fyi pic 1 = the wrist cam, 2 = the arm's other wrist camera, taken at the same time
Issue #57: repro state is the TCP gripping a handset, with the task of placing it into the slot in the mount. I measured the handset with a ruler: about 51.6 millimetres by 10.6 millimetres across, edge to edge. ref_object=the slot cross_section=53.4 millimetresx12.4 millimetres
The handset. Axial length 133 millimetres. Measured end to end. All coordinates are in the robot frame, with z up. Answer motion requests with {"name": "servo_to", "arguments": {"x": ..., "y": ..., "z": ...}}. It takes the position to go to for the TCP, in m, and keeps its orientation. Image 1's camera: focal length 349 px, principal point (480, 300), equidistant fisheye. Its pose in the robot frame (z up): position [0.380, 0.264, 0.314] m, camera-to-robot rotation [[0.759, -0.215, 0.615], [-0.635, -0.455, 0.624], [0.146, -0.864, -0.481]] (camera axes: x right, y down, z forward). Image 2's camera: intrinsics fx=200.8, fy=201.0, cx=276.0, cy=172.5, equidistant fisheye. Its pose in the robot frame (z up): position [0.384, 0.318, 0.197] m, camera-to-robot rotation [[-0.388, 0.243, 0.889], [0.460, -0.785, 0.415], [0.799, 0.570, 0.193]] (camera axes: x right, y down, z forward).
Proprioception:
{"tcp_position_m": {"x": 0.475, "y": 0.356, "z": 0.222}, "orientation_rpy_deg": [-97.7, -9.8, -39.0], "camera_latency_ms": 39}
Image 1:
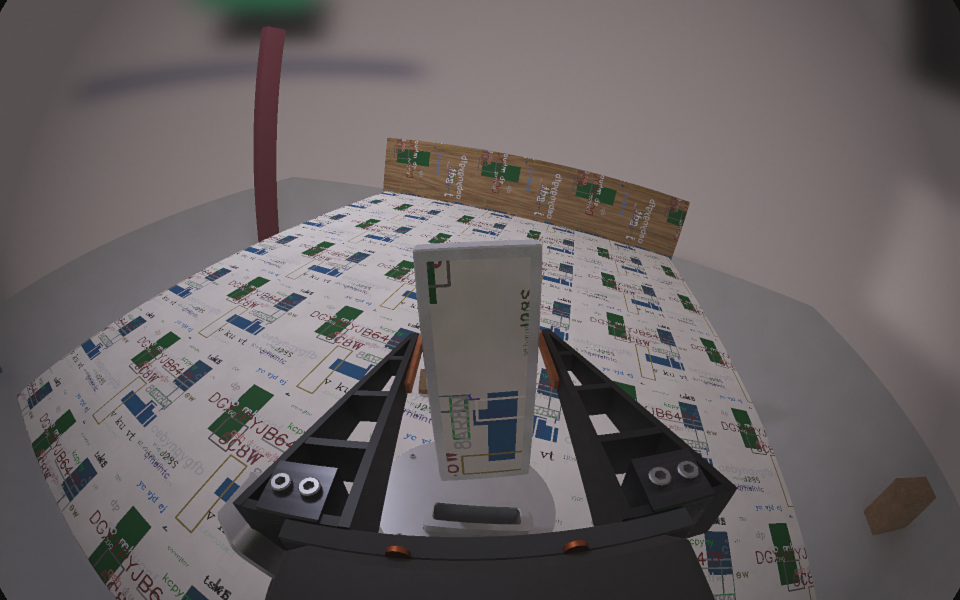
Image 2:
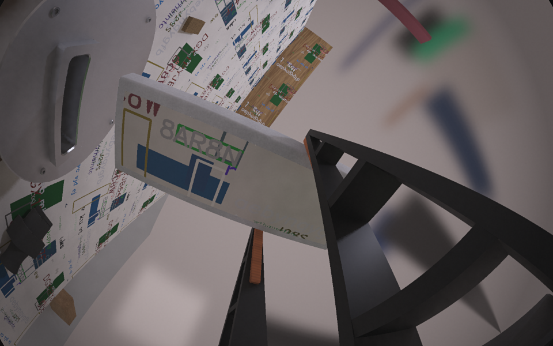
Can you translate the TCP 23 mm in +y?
{"name": "servo_to", "arguments": {"x": 0.475, "y": 0.379, "z": 0.222}}
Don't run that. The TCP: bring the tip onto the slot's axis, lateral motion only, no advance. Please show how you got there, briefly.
Now at {"x": 0.475, "y": 0.356, "z": 0.222}
Move by {"x": -0.009, "y": -0.010, "z": 0.002}
x: 0.475 - 0.009 = 0.466
y: 0.356 - 0.010 = 0.346
z: 0.222 + 0.002 = 0.224
Final answer: {"name": "servo_to", "arguments": {"x": 0.466, "y": 0.346, "z": 0.224}}
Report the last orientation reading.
[-97.7, -9.8, -39.0]
